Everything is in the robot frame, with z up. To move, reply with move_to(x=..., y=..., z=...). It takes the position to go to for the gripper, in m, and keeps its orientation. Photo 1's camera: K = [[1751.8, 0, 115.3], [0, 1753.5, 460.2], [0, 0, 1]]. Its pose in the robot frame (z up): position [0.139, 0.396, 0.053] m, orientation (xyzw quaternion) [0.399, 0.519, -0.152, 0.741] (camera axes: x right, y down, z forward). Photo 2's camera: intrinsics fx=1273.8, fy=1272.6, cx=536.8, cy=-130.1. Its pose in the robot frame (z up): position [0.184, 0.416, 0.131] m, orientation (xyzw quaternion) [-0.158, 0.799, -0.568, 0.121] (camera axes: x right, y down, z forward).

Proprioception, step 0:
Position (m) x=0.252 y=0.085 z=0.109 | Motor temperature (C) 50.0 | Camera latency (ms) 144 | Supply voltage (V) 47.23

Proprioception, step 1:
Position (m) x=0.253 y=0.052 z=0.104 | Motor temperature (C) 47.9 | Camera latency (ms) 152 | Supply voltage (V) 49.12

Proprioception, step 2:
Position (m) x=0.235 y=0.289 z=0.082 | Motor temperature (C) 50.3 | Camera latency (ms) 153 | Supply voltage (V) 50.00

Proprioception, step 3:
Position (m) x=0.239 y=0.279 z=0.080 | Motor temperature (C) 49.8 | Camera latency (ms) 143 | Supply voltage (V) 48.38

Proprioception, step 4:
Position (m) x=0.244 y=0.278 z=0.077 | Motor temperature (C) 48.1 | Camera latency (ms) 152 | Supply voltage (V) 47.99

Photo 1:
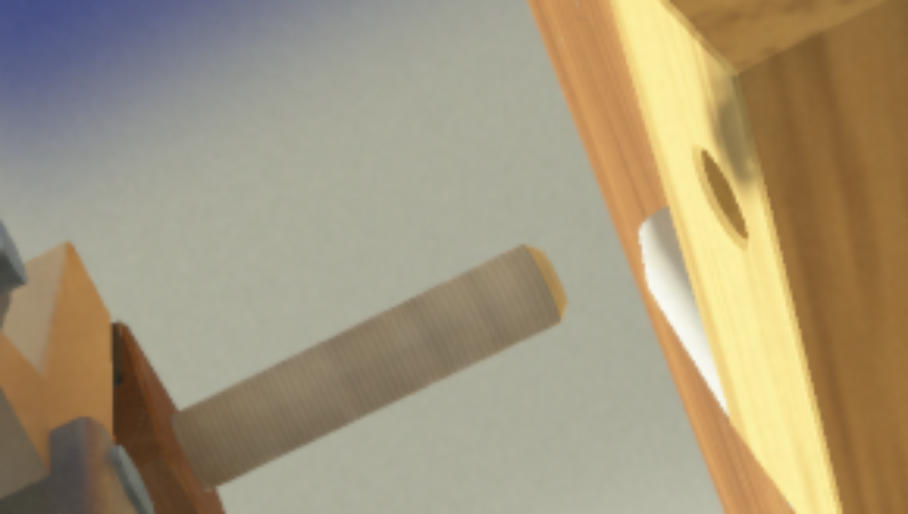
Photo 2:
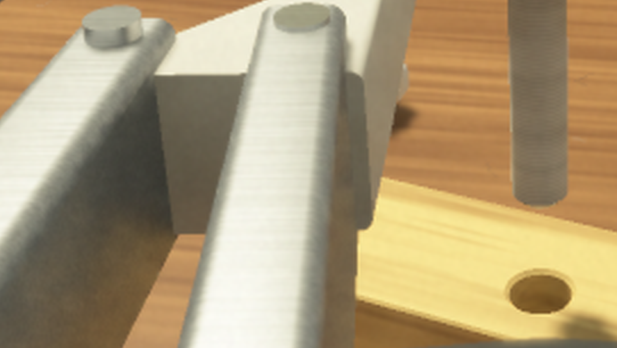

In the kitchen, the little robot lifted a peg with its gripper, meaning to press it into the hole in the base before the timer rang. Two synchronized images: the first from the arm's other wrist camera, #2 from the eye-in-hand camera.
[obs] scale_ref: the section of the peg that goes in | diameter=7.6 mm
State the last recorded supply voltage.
47.99 V

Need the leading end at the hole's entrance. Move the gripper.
move_to(x=0.244, y=0.278, z=0.062)

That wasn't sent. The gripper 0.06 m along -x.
move_to(x=0.184, y=0.278, z=0.077)
